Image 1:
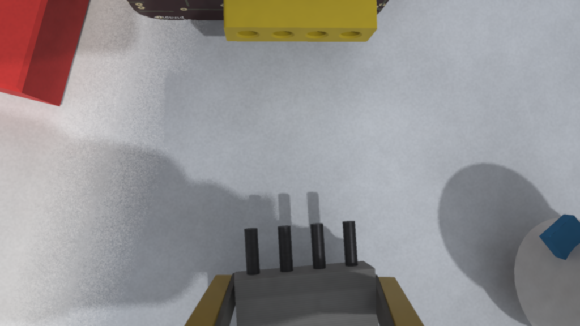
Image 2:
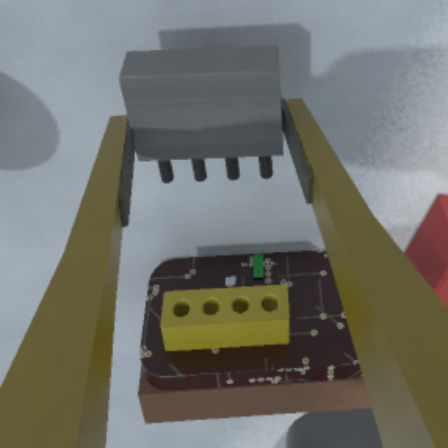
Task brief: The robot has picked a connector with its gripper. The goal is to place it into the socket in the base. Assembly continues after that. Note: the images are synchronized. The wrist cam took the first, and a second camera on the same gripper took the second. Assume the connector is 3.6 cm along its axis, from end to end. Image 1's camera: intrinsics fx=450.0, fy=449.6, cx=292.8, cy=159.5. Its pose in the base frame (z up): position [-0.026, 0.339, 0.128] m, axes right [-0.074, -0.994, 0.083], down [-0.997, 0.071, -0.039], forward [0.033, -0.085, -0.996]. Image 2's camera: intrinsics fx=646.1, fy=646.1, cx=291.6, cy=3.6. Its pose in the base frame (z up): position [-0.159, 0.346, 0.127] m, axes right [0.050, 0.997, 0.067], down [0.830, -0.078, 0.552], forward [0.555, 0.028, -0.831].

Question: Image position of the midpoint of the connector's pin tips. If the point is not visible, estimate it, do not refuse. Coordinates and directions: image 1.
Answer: (300, 224)

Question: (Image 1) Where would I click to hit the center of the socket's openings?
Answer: (299, 34)

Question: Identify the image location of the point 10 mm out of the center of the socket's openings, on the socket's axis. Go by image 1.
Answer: (300, 77)

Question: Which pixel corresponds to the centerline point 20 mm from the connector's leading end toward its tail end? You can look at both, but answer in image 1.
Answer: (305, 308)

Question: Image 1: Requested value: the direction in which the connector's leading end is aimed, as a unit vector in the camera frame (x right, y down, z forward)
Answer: [-0.06, -1.00, 0.04]

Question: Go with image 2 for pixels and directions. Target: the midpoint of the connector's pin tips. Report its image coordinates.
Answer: (217, 176)

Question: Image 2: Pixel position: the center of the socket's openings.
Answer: (225, 305)

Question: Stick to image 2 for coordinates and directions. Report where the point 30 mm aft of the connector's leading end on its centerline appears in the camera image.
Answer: (203, 81)

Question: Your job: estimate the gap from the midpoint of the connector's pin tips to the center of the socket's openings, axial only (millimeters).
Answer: 44.7 mm

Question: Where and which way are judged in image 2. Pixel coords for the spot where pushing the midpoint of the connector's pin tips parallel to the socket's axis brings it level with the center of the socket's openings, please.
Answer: (226, 285)

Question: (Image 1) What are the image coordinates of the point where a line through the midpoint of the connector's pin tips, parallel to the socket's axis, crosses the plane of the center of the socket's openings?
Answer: (296, 42)

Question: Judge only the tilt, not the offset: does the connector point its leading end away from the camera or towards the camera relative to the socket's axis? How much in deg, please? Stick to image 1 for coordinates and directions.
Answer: towards, 0.1°

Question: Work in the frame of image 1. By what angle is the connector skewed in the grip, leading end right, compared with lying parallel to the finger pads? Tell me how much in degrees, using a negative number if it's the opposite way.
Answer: -3.8

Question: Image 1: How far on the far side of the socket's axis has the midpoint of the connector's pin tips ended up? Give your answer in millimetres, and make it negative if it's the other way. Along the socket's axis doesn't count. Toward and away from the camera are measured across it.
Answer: 5.9

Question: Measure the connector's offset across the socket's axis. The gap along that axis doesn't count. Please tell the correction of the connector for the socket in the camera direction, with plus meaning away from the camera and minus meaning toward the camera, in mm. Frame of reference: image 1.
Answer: -5.9 mm

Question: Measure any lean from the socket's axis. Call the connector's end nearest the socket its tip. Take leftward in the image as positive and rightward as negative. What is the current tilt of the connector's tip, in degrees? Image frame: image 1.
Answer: 2.2°

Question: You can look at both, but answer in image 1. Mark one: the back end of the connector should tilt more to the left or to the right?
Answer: left

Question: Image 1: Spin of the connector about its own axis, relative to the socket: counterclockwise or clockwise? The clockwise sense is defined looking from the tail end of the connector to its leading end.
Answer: clockwise

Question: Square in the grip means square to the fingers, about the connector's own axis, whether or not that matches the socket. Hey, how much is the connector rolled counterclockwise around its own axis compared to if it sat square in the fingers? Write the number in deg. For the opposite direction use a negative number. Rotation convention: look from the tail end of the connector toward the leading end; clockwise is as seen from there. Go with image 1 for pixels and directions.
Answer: -8.8

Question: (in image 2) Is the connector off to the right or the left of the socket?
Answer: It's off to the right.

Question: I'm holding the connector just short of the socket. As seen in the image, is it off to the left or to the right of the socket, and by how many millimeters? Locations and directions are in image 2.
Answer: To the right, 0.8 mm
